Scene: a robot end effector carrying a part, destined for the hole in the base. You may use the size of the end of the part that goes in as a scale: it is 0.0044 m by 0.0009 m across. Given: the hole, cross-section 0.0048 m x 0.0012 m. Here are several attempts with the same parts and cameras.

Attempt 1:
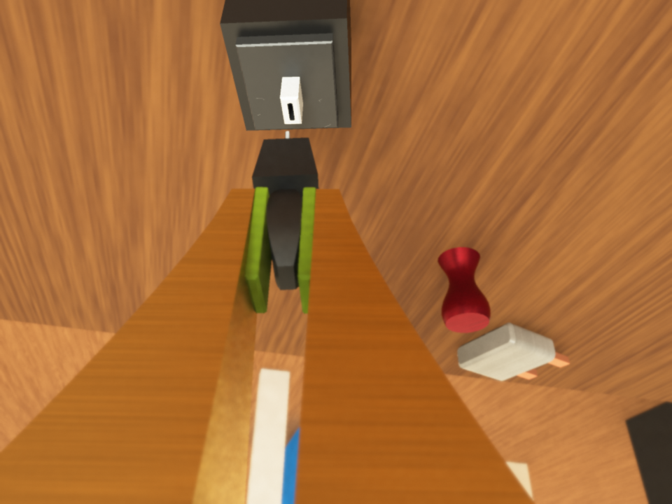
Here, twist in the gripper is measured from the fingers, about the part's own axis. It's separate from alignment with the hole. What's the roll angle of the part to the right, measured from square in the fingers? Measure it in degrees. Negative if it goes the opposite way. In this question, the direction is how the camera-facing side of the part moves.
0
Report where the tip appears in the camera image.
[288, 140]
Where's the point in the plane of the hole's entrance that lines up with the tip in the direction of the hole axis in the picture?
[290, 112]
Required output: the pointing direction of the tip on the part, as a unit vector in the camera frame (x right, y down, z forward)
[-0.05, -0.72, 0.69]

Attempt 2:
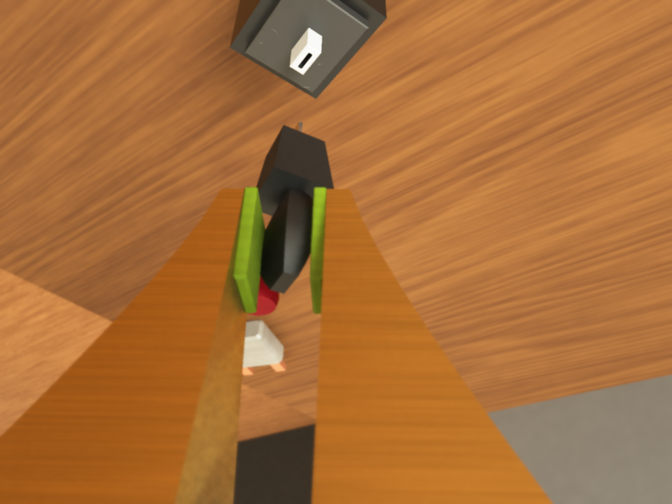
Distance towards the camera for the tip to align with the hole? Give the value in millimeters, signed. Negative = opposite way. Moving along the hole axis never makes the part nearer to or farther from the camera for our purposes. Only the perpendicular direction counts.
-1.2
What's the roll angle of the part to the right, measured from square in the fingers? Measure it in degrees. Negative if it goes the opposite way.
28
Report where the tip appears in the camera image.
[296, 129]
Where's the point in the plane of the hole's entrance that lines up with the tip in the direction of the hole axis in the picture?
[302, 55]
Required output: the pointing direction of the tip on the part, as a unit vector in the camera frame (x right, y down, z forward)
[0.01, -0.80, 0.61]

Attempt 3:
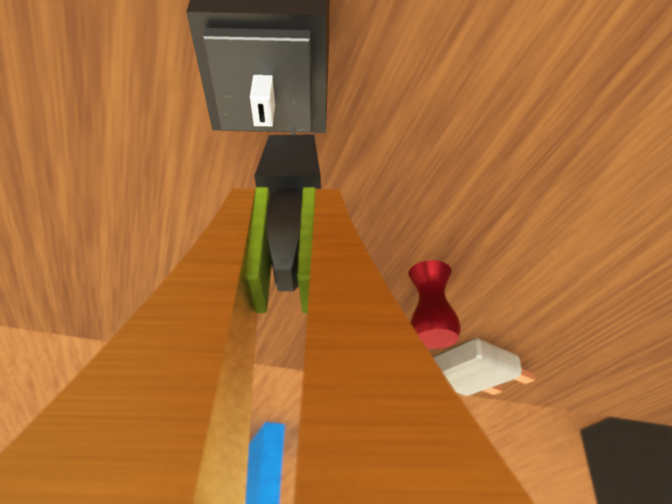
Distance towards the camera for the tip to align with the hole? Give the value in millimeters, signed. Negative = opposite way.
4.1
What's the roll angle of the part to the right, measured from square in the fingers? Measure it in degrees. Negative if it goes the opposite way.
0
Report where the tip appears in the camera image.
[294, 134]
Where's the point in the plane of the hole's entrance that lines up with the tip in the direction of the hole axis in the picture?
[294, 133]
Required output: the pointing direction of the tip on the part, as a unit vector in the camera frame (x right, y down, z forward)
[0.00, -0.76, 0.65]
